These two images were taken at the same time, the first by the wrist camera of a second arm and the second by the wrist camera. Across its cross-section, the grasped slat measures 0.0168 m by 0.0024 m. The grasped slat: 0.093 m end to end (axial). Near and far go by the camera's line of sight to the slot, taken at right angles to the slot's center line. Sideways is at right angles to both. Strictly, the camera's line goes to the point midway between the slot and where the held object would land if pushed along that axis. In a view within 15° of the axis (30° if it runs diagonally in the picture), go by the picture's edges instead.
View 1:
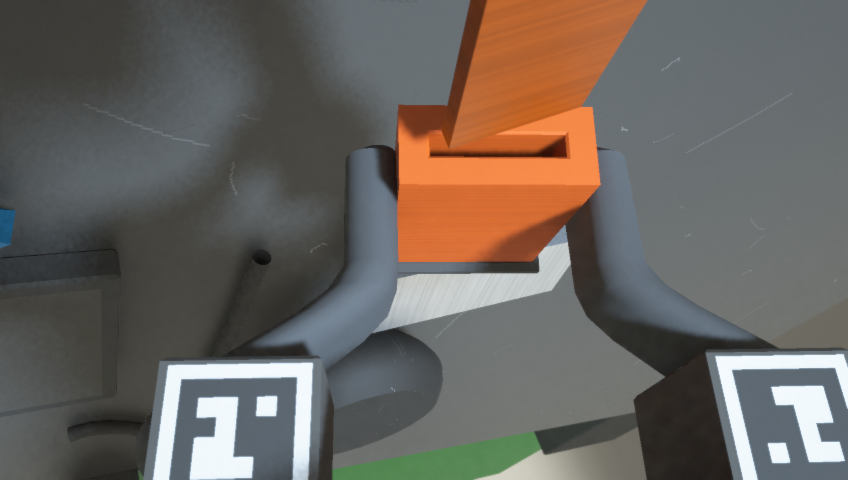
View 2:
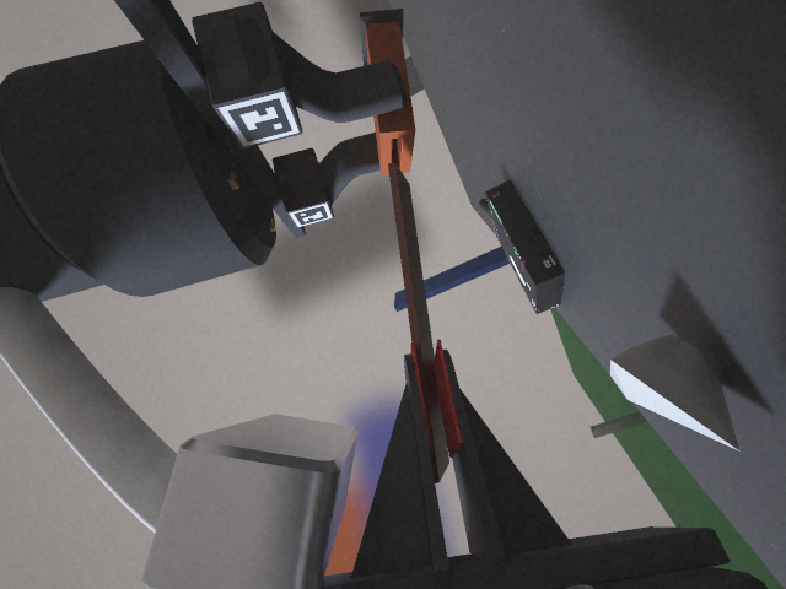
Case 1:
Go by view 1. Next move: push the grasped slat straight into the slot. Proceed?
No. Twist the grasped slat 19 degrees clockwise, as seen from its rear end. Then guide it straight in.
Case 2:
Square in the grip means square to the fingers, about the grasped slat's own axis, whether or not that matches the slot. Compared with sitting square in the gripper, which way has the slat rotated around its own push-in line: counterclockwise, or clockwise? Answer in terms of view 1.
It has rotated counterclockwise, by 19 degrees.
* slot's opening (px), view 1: [498, 144]
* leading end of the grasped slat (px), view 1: [512, 119]
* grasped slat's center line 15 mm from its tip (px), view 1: [542, 48]
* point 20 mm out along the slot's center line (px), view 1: [534, 59]
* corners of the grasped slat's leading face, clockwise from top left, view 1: [441, 132], [572, 90], [580, 107], [448, 150]
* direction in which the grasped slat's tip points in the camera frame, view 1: [-0.07, 0.28, 0.96]
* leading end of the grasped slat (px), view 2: [399, 174]
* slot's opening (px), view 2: [396, 154]
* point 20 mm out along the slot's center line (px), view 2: [404, 211]
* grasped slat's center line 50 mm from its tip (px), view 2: [420, 324]
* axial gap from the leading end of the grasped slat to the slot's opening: 6.9 mm
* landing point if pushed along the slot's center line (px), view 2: [396, 155]
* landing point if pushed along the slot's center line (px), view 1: [501, 144]
